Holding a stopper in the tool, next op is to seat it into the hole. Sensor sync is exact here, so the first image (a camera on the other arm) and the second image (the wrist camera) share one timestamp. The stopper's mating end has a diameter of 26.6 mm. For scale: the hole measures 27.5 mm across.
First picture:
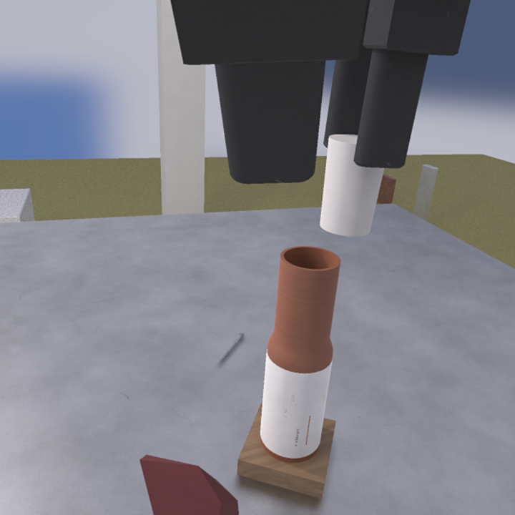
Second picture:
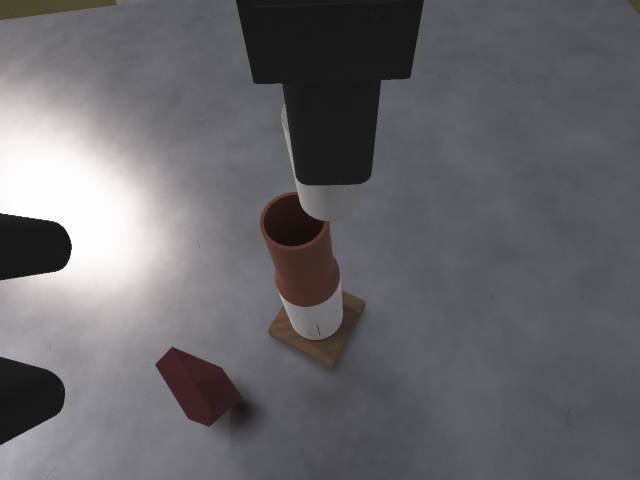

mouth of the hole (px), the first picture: (310, 257)
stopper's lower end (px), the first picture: (344, 227)
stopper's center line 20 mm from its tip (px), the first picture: (351, 189)
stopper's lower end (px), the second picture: (329, 195)
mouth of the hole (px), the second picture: (294, 219)
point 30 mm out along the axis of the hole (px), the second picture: (284, 176)
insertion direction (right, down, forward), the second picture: [0.08, 0.51, 0.86]
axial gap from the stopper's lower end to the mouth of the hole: 15.9 mm
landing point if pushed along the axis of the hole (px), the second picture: (331, 217)
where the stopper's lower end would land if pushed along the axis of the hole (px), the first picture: (340, 255)

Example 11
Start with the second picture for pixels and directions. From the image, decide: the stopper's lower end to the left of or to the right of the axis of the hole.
right

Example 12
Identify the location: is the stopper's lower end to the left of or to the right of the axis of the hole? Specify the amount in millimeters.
16.7 mm right
